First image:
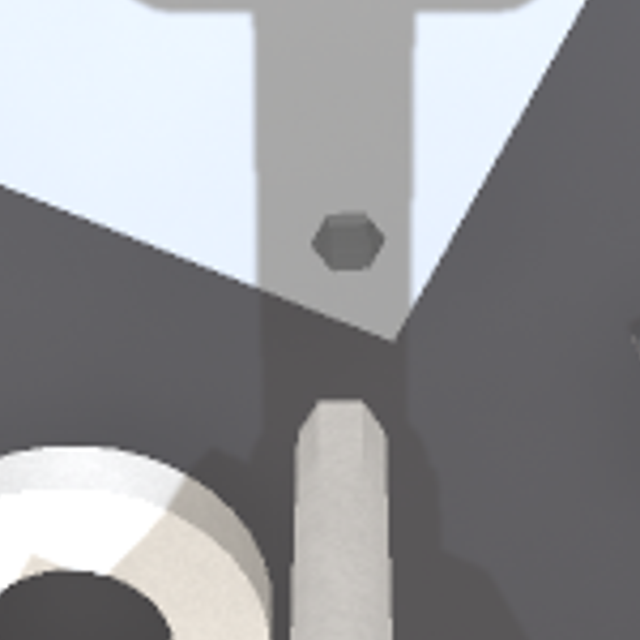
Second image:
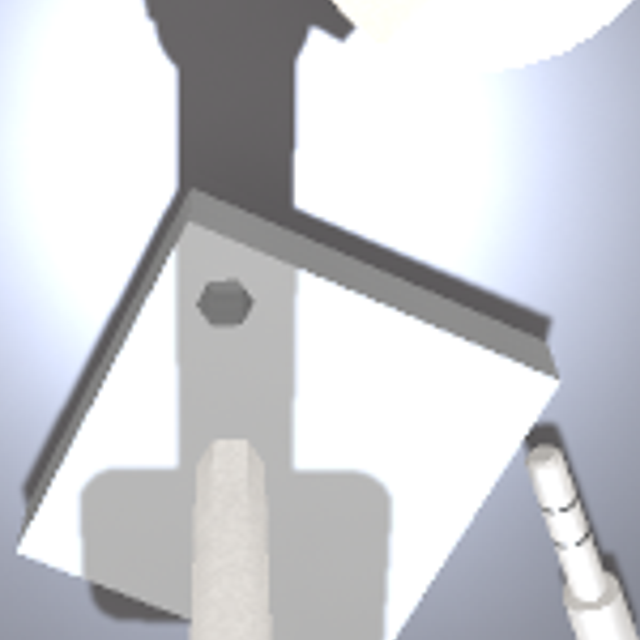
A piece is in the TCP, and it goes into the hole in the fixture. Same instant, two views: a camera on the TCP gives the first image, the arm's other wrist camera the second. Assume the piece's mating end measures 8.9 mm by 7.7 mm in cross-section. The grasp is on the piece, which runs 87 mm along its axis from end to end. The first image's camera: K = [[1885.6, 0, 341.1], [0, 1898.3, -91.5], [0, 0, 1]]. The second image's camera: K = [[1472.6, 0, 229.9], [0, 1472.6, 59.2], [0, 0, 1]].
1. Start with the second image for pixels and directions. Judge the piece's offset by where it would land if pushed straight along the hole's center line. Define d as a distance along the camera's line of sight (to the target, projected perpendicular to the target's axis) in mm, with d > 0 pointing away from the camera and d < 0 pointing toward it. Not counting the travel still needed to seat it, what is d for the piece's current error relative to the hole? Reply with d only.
1

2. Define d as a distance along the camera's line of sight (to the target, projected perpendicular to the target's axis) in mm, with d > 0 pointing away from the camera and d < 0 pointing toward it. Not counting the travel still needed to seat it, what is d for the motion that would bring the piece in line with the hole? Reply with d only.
-1
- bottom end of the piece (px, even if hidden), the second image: [230, 462]
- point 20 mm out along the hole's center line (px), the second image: [222, 373]
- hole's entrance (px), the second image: [225, 303]

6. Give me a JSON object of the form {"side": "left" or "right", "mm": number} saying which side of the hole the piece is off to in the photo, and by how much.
{"side": "right", "mm": 1}

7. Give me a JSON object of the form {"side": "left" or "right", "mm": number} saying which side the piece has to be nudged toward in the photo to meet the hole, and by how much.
{"side": "left", "mm": 1}
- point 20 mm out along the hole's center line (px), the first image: [351, 335]
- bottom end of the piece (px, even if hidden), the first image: [341, 430]
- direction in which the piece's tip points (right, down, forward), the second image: [0.00, -0.35, 0.93]
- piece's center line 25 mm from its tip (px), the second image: [230, 594]
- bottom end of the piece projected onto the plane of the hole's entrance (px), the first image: [337, 232]
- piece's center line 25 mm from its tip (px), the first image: [341, 600]
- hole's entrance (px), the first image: [348, 241]
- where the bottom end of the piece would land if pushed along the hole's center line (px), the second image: [233, 311]

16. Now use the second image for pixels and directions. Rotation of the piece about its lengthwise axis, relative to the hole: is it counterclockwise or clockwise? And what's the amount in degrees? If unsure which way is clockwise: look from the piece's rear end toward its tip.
clockwise, 3°
